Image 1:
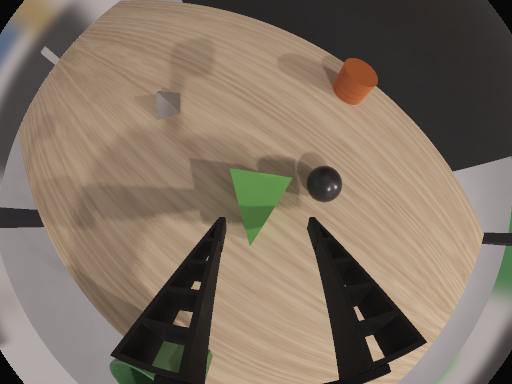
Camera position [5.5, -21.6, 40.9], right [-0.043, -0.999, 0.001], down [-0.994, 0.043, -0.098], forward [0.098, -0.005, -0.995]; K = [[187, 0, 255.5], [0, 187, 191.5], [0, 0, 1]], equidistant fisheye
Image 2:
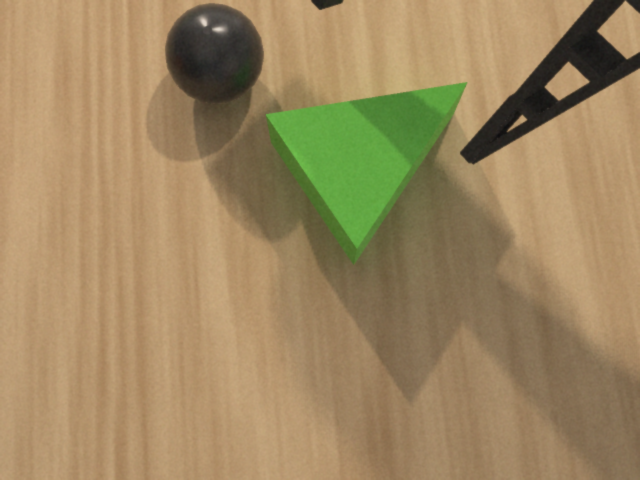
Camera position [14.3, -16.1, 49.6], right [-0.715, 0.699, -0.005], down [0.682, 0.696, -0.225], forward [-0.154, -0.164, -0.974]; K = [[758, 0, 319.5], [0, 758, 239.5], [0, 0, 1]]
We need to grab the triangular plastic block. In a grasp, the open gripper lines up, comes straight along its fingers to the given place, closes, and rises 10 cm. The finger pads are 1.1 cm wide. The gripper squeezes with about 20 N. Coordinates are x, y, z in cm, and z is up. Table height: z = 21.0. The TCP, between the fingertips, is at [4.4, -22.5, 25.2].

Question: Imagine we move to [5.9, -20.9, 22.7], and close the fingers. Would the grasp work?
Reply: Yes.

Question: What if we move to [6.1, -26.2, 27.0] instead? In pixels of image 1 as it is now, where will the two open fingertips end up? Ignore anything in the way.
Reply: [269, 199] and [353, 199]

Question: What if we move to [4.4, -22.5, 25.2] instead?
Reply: [226, 222] and [307, 223]

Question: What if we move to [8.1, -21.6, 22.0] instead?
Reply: [221, 184] and [288, 185]

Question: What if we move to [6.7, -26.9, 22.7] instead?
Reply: [274, 196] and [339, 196]
